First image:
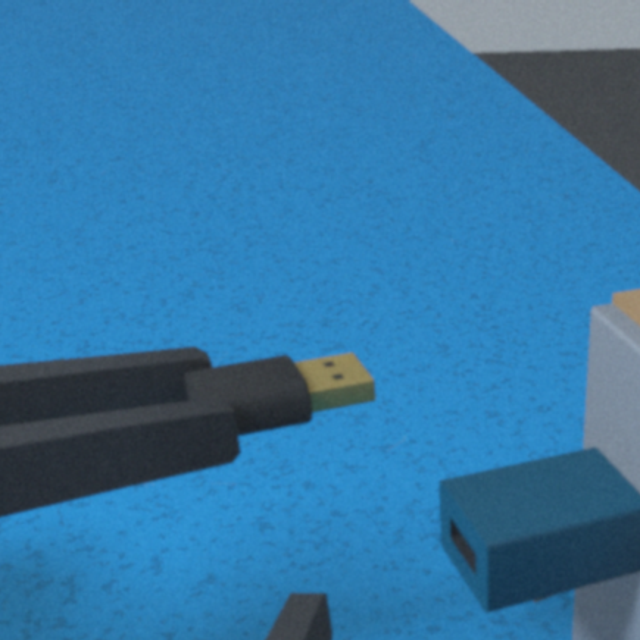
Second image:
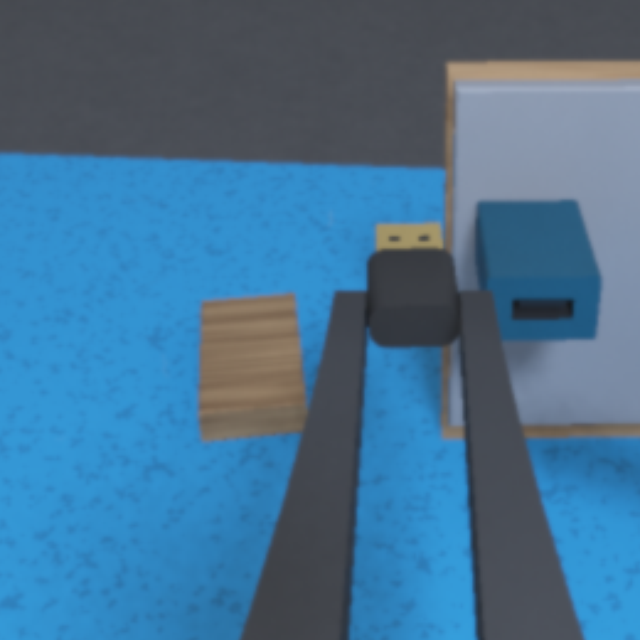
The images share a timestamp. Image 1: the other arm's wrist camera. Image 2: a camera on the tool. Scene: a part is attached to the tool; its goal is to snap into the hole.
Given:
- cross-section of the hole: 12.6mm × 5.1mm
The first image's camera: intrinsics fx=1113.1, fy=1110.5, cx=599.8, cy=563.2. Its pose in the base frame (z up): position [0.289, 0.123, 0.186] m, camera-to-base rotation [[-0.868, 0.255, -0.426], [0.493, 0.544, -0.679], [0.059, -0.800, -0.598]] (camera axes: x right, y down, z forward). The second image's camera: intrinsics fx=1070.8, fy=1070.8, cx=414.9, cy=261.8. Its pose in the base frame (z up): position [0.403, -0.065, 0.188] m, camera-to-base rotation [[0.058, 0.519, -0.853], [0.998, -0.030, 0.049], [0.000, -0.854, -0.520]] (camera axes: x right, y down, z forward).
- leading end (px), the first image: [364, 376]
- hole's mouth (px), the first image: [462, 545]
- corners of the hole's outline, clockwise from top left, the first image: [449, 516], [475, 553], [476, 576], [450, 538]
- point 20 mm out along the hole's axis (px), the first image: [355, 571]
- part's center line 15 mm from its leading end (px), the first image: [283, 390]
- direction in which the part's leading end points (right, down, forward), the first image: [0.88, -0.24, 0.41]
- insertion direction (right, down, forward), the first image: [0.89, -0.23, 0.40]
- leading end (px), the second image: [408, 233]
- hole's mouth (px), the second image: [542, 309]
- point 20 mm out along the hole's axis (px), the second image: [555, 368]
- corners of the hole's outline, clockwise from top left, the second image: [512, 299], [574, 298], [572, 319], [511, 319]
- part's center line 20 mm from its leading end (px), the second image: [412, 292]
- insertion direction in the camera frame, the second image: [-0.02, -0.52, 0.85]
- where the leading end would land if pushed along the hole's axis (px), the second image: [407, 212]
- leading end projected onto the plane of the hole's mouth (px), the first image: [406, 369]

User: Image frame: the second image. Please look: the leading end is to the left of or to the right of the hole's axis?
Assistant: left

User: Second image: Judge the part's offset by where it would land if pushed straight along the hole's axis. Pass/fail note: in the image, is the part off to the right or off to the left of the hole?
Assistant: Off to the left

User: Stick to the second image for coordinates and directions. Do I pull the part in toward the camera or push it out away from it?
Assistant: Push it out away from the camera, 26.2 mm.

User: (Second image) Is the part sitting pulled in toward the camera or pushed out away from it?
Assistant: Pulled in toward the camera, 26.2 mm.

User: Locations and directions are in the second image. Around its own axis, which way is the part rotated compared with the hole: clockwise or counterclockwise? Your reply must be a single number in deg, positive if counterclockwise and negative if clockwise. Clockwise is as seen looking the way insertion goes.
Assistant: 0

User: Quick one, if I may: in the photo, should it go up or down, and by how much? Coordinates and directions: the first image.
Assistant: Down, 33.8 mm

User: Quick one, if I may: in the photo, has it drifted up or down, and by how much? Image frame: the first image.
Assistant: Up, 33.8 mm
